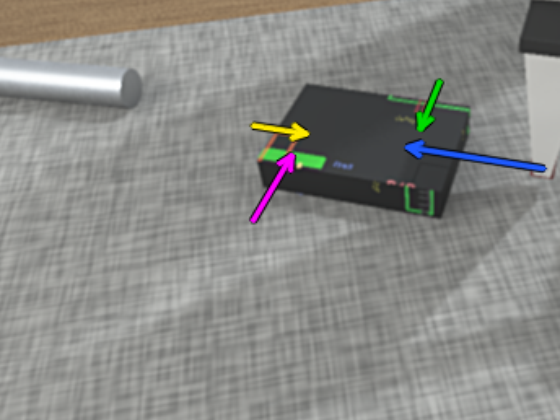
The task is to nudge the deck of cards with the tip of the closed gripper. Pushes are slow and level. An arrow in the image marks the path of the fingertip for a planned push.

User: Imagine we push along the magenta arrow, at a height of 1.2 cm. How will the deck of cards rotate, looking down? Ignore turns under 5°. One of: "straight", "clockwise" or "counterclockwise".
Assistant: clockwise
